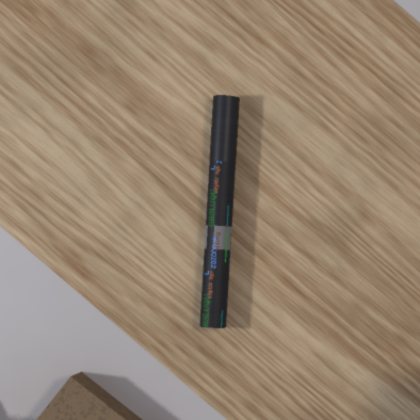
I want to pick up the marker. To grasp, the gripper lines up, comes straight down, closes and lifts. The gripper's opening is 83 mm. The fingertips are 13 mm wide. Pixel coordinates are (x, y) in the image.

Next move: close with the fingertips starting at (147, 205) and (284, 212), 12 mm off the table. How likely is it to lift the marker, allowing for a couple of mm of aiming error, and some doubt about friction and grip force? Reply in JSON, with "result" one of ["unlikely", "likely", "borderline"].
{"result": "borderline"}
